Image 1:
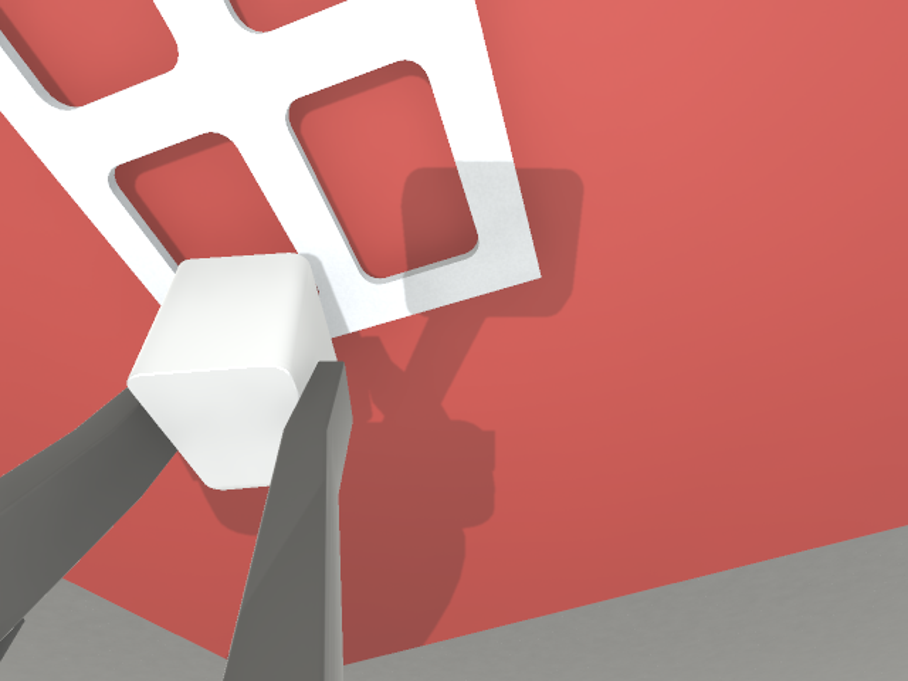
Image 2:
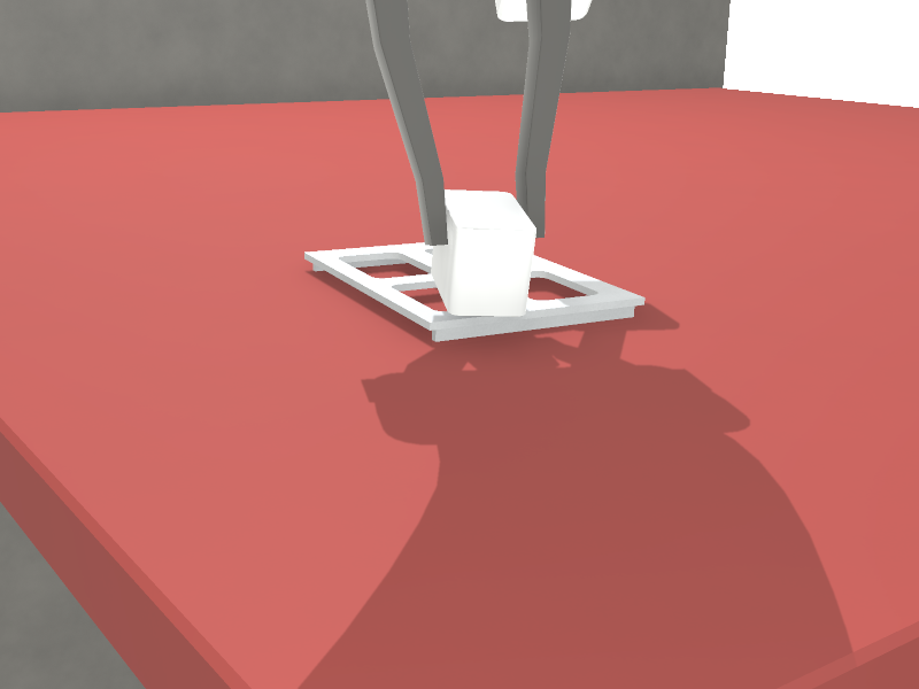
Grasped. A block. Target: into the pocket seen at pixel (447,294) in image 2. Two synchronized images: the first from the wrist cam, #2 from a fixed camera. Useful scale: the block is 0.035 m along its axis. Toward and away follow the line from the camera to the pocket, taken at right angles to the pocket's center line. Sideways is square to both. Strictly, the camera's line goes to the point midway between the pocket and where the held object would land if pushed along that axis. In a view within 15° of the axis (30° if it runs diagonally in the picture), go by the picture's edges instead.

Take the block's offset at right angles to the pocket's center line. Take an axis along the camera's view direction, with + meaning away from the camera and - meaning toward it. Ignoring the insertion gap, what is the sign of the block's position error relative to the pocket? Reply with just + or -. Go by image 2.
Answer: -
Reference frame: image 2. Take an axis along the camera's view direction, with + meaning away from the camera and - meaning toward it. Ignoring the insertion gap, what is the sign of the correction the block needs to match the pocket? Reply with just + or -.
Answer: +
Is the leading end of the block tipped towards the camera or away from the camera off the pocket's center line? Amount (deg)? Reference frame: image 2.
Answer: Away, 9°
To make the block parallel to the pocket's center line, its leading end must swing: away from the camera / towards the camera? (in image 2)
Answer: Towards
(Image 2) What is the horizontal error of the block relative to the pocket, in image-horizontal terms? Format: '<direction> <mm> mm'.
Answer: right 11.7 mm
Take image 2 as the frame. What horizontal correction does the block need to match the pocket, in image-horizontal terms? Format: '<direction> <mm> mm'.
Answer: left 11.7 mm
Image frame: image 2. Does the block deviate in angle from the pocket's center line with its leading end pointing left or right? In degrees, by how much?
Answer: Left, 4°
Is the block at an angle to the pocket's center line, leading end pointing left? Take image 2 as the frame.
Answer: Yes
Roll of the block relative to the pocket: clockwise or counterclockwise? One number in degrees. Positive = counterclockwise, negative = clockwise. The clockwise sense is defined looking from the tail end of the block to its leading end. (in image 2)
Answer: -16
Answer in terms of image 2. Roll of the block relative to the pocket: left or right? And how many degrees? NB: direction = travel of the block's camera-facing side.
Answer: Left, 16°
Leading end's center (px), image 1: (268, 324)
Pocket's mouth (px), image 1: (222, 243)
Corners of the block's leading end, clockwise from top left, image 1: (172, 259), (306, 250), (341, 374), (238, 382)
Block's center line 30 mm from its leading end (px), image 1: (246, 419)
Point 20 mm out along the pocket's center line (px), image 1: (192, 285)
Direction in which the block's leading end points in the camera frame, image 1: [-0.09, -0.73, 0.68]
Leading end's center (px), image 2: (476, 292)
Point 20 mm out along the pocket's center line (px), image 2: (448, 246)
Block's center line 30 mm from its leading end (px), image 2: (484, 220)
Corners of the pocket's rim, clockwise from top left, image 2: (387, 285), (455, 278), (510, 304), (438, 312)
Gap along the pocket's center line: 5.9 mm
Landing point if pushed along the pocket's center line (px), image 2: (476, 307)
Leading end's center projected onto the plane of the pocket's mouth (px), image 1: (273, 312)
